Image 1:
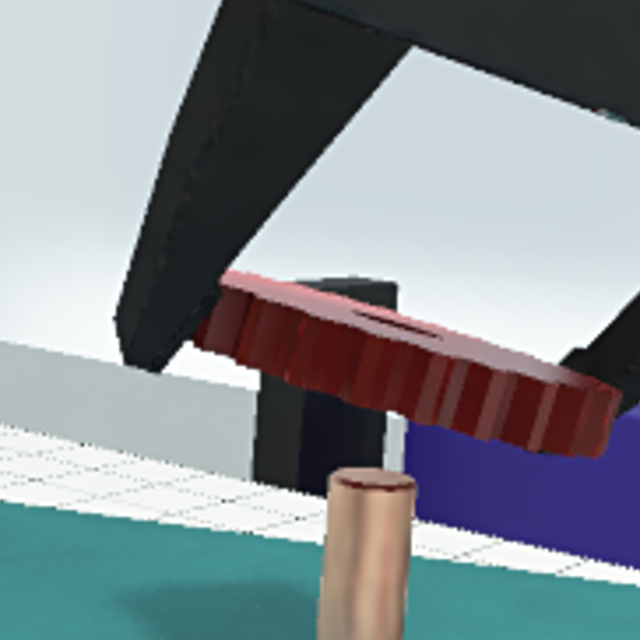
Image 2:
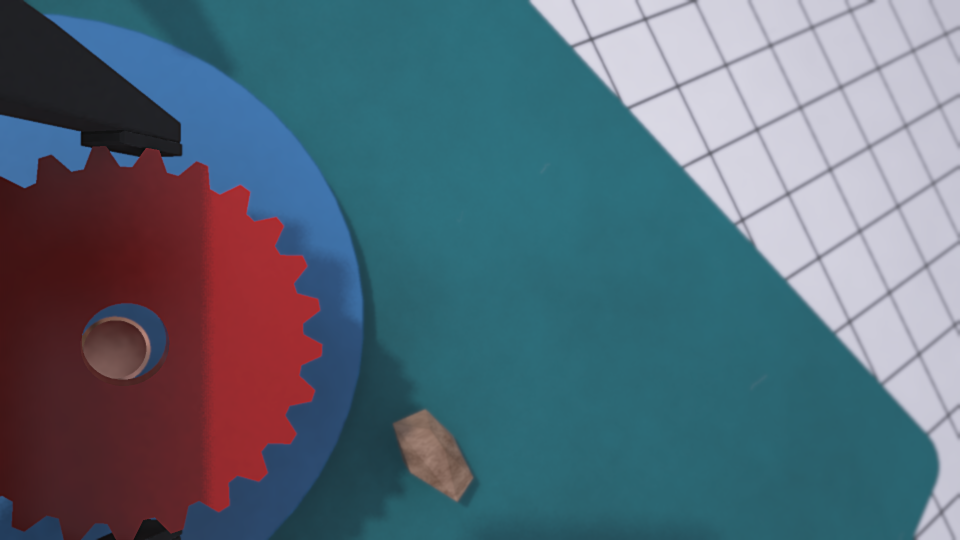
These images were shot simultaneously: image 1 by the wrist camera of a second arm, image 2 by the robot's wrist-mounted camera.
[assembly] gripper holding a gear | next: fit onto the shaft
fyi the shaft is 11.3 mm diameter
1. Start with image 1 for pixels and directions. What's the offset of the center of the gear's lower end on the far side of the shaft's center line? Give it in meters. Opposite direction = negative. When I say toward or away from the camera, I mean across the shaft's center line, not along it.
0.000
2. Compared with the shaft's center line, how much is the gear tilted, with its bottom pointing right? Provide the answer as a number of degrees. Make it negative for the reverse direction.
-12
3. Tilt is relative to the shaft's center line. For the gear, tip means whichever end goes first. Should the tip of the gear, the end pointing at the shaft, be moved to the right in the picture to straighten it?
Yes
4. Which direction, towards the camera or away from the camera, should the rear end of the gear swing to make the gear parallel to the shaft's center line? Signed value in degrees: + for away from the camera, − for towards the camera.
-3
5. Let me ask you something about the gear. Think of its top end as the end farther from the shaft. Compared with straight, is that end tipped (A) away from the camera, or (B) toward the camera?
A
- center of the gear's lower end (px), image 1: [379, 386]
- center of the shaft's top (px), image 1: [373, 475]
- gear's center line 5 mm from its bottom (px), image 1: [390, 348]
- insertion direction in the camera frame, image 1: [-0.08, 0.99, 0.13]
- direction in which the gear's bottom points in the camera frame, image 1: [-0.28, 0.96, 0.07]
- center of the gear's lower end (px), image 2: [124, 340]
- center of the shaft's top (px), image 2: [115, 349]
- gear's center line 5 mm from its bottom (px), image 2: [125, 342]
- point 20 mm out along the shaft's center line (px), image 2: [126, 333]
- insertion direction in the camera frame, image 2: [-0.44, 0.20, 0.88]
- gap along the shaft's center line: 0.012 m
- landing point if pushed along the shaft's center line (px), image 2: [118, 348]
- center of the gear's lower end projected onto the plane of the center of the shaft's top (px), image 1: [371, 475]
